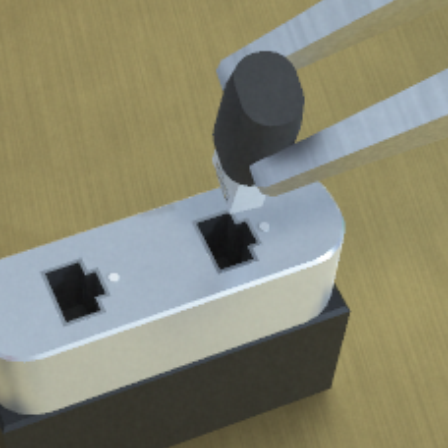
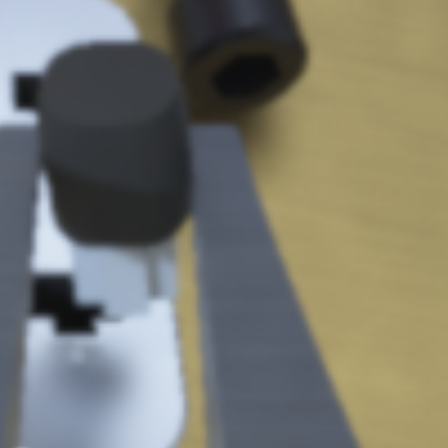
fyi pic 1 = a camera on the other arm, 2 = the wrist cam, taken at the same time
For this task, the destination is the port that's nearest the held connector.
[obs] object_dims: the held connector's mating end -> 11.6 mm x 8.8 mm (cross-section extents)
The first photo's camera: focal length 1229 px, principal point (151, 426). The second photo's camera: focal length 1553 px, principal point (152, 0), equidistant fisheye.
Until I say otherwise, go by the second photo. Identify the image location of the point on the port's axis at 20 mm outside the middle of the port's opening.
(101, 204)
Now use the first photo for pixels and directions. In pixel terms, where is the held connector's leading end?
(236, 183)
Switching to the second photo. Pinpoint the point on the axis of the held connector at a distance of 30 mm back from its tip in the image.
(112, 122)
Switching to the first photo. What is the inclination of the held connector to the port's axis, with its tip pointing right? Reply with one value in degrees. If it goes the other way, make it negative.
-6
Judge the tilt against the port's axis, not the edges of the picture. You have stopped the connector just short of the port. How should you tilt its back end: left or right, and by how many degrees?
Left, 6°
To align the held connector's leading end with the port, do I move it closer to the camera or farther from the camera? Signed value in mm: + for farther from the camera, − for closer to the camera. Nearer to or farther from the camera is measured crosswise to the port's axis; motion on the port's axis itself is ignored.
-5.8
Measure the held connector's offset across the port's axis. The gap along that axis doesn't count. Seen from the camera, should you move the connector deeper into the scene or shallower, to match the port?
Shallower
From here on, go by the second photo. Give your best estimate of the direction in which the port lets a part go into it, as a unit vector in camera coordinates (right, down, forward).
[-0.21, 0.67, 0.71]
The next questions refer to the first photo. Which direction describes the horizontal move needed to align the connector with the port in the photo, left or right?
Left
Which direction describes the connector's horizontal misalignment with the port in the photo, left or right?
Right
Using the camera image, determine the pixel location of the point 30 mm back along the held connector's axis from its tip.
(262, 107)
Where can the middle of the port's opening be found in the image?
(224, 240)
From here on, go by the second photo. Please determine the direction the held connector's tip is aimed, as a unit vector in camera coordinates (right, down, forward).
[0.04, 0.67, 0.74]
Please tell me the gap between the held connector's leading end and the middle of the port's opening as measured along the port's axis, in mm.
10.7 mm
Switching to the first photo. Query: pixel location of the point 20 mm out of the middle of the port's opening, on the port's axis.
(229, 176)
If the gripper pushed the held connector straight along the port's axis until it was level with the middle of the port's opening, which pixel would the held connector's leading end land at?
(233, 217)
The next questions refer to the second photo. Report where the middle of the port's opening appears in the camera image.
(72, 296)
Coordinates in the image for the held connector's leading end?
(128, 277)
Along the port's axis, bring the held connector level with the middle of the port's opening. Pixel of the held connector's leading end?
(110, 324)
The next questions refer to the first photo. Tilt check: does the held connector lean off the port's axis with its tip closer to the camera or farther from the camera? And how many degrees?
Farther, 13 degrees
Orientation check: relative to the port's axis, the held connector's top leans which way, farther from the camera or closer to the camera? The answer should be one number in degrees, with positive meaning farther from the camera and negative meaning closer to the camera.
-13
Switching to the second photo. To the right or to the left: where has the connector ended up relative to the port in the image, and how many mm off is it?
To the right, 5.6 mm
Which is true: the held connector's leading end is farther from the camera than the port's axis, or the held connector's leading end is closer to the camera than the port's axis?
Closer
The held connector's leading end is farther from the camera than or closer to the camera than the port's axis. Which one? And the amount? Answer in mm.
Closer, 2.1 mm
